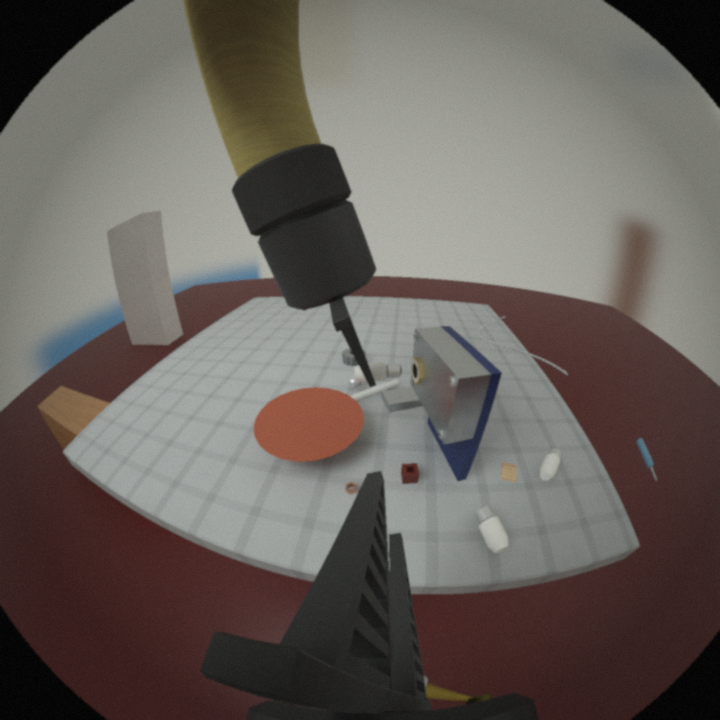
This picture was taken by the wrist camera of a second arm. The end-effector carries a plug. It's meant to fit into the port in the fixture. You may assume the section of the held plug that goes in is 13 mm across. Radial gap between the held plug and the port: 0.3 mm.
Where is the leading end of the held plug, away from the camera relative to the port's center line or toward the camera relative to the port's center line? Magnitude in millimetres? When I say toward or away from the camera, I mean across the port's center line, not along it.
Can't tell exactly from this view: probably between 0 mm and 11 mm away. A closer look or another angle would help.

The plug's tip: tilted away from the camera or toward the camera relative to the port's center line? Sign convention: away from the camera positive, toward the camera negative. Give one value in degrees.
-5.4
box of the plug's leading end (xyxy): [400, 364, 402, 375]
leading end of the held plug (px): (400, 370)
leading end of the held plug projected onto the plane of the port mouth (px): (412, 368)
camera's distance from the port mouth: 23.8 cm
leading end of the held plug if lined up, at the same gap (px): (402, 372)
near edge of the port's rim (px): (417, 370)

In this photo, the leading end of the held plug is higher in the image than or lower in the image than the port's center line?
higher

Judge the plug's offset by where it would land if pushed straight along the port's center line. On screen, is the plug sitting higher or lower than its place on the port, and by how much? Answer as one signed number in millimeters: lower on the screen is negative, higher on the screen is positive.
+2 mm
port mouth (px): (415, 371)
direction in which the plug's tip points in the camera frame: [1.00, -0.08, 0.06]
